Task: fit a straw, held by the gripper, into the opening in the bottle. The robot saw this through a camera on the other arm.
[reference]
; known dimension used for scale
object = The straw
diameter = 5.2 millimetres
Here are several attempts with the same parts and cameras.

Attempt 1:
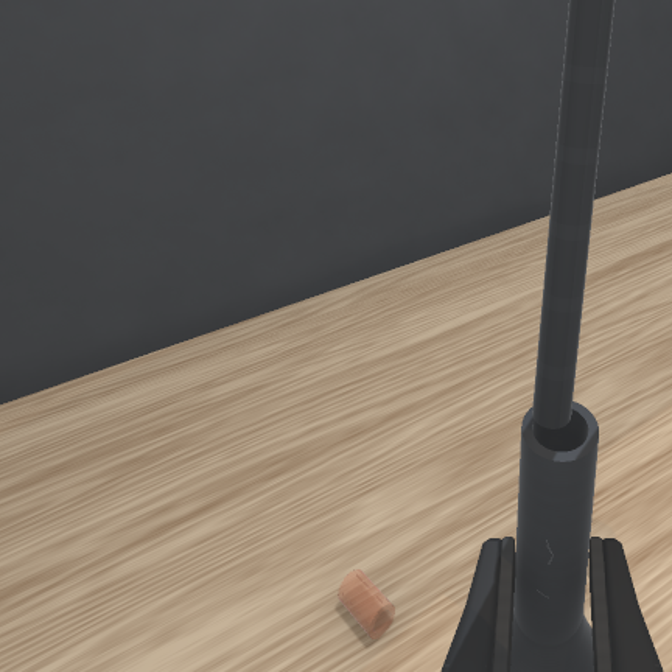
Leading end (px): (551, 414)

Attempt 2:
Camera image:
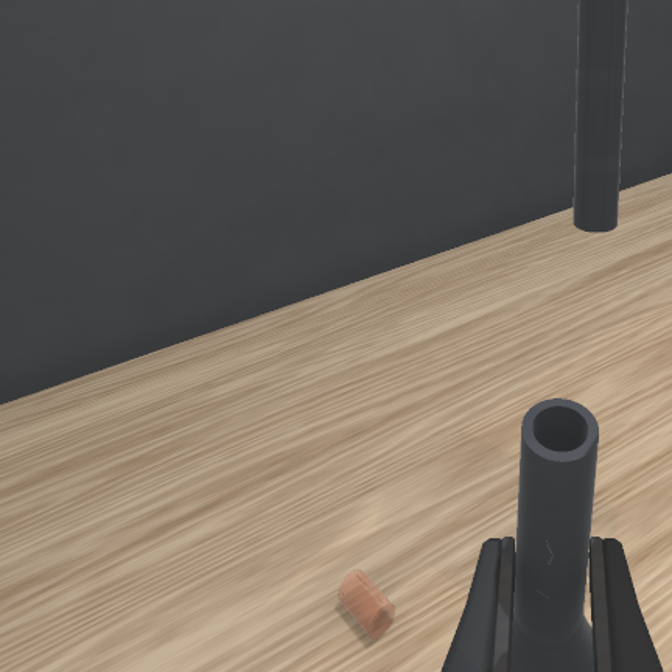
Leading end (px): (595, 222)

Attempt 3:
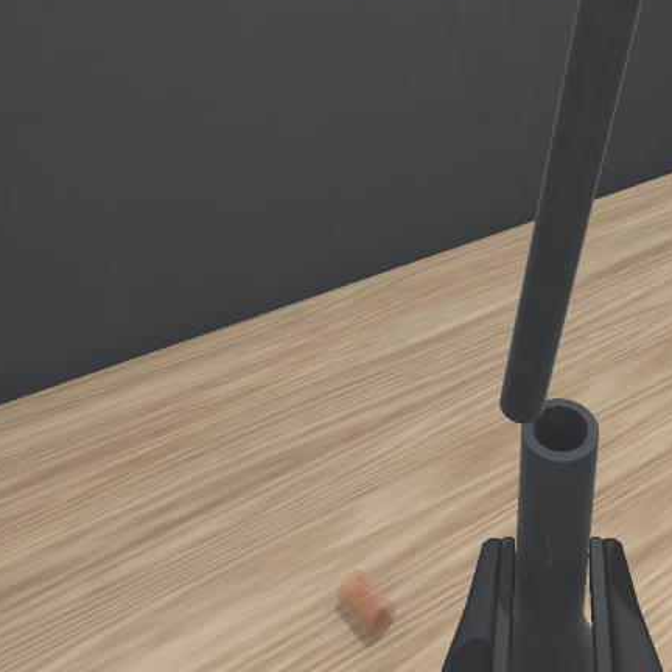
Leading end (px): (521, 403)

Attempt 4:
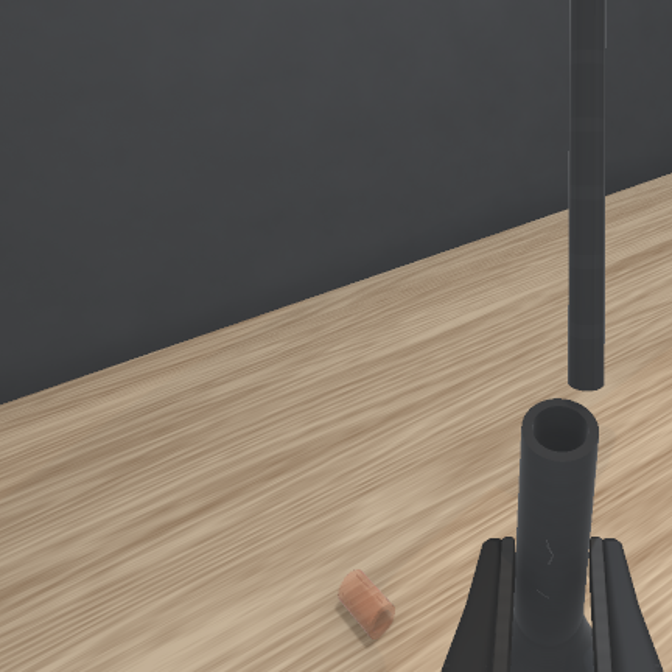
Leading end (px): (586, 382)
